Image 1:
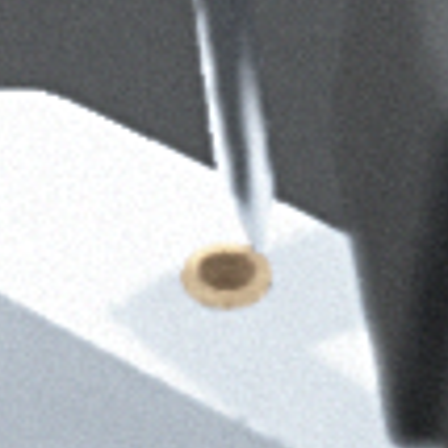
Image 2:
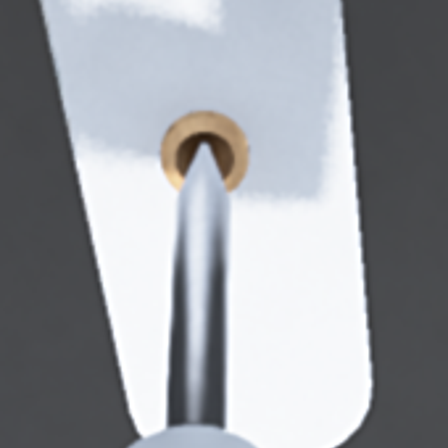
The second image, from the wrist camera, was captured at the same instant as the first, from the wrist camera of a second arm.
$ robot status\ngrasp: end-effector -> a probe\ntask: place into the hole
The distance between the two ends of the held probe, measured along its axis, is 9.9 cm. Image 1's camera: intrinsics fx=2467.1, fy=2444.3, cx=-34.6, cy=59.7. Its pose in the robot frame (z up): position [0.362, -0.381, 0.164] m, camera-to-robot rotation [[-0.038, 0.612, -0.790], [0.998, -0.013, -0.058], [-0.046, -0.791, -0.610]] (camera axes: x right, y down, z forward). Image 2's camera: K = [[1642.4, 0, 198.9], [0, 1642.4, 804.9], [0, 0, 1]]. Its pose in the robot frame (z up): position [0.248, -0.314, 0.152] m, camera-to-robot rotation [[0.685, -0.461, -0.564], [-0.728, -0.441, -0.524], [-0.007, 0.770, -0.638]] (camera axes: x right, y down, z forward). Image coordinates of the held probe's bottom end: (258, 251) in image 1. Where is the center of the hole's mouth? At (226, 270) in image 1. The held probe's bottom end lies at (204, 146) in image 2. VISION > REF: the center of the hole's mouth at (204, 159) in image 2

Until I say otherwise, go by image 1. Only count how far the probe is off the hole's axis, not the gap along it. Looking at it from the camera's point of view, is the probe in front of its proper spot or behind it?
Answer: front

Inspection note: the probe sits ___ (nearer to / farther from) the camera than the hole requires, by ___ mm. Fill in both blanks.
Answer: Nearer to, 3 mm

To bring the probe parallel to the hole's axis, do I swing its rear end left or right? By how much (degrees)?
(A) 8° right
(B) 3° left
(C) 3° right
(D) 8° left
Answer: A

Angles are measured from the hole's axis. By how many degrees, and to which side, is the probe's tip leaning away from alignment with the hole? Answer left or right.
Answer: 8 degrees, right

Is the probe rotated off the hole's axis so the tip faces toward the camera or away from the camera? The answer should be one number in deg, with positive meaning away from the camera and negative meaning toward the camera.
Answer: -9

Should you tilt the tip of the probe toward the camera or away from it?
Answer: away

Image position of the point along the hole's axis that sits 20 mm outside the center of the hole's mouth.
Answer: (230, 107)

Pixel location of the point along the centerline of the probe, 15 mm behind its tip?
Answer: (239, 113)

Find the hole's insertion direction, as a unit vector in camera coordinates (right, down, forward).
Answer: [0.05, 0.79, 0.61]

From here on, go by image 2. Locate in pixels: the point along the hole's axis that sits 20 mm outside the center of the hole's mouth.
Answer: (203, 277)

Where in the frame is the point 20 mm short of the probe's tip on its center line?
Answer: (200, 307)

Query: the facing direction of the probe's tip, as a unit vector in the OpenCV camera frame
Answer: [0.02, -0.88, 0.47]

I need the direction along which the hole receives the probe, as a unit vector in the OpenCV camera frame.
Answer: [0.01, -0.77, 0.64]

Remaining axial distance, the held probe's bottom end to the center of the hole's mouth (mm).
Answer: 5 mm

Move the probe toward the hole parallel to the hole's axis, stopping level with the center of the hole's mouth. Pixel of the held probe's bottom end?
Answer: (204, 119)

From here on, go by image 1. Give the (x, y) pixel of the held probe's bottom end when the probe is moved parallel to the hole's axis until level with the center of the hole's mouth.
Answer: (257, 290)
